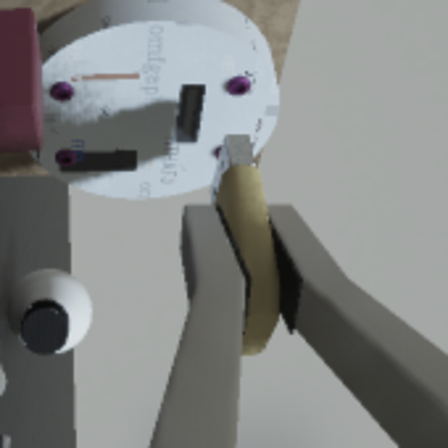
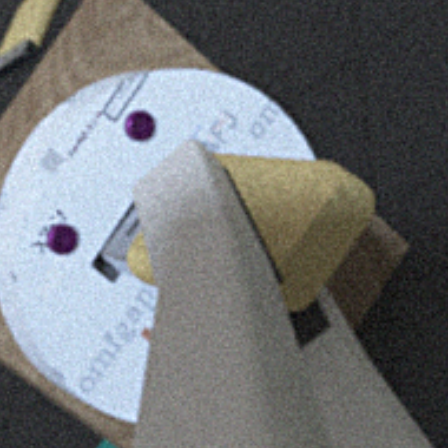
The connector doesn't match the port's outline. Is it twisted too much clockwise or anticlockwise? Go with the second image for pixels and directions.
clockwise
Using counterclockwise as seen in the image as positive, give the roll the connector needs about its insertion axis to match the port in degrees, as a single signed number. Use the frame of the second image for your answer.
3
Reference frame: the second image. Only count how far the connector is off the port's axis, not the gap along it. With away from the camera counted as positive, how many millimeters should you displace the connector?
6.8 mm
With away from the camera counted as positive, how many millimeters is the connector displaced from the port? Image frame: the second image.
-6.8 mm
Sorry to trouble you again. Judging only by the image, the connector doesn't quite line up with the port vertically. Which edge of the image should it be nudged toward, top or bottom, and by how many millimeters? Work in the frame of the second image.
Bottom, 2.4 mm
